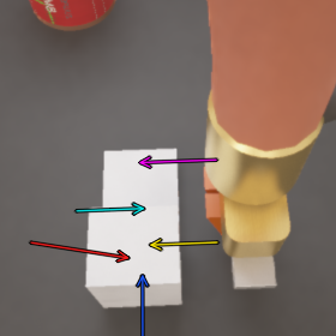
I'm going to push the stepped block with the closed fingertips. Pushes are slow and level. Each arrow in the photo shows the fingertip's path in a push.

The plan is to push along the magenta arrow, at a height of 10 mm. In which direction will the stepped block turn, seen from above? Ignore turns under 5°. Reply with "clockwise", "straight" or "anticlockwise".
anticlockwise
